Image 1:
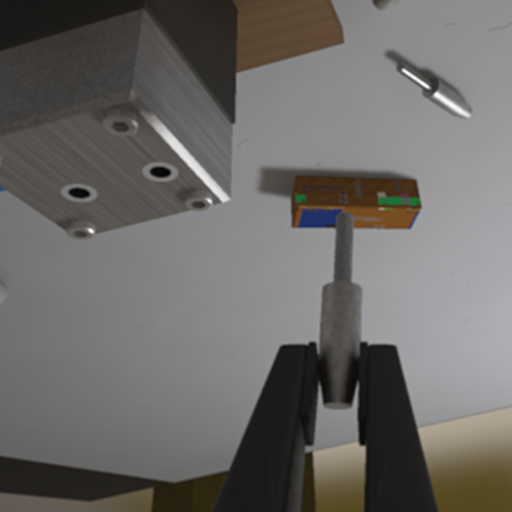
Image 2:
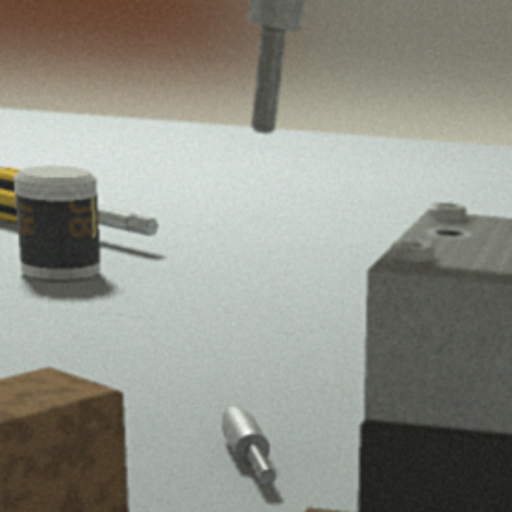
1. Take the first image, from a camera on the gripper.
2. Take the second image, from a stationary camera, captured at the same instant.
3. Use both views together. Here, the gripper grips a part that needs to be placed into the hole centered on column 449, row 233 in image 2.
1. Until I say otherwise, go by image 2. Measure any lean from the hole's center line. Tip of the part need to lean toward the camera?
Yes
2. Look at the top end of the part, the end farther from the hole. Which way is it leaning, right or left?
Right
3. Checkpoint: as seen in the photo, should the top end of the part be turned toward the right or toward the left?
left
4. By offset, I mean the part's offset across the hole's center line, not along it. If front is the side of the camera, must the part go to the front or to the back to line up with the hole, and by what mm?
To the front, 26 mm.
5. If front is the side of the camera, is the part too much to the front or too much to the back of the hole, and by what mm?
Too much to the back, 26 mm.
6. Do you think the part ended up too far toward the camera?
No
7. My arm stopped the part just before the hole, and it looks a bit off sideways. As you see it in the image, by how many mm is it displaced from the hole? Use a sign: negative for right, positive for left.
+31 mm
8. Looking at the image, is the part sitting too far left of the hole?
Yes
